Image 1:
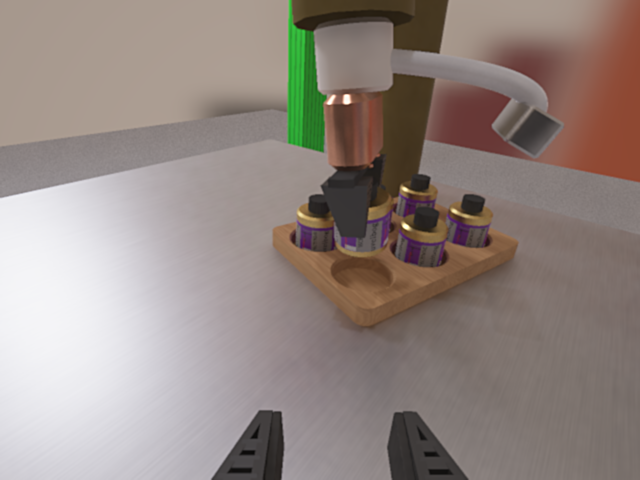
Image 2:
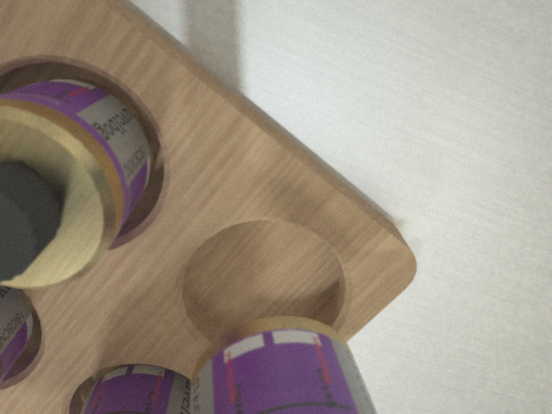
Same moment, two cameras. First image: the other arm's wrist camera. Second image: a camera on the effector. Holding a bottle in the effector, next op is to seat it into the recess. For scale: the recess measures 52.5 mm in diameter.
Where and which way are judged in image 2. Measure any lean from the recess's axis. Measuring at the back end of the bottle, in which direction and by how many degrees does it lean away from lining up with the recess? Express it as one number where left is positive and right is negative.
-6.8°
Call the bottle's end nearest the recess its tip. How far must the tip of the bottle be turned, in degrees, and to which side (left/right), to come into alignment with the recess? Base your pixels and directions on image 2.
6.8 degrees, right
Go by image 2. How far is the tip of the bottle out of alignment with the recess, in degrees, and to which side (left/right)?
6.8 degrees, left
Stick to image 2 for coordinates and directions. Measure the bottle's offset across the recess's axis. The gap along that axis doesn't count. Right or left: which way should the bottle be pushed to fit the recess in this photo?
It should be pushed to the left.
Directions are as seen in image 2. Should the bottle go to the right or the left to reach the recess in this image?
The left
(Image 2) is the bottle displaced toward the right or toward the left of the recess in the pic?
toward the right
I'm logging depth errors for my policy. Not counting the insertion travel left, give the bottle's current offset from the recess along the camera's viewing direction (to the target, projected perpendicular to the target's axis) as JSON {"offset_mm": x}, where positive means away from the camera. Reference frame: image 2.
{"offset_mm": 4.6}
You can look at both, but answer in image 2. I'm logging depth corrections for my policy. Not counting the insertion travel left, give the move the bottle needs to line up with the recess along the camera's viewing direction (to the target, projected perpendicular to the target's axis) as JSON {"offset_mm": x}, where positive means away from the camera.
{"offset_mm": -4.6}
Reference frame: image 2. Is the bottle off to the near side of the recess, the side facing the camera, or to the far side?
far
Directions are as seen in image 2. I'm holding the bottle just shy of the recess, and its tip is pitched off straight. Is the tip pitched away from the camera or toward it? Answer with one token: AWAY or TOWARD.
TOWARD
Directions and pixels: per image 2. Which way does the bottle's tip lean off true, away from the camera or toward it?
Toward
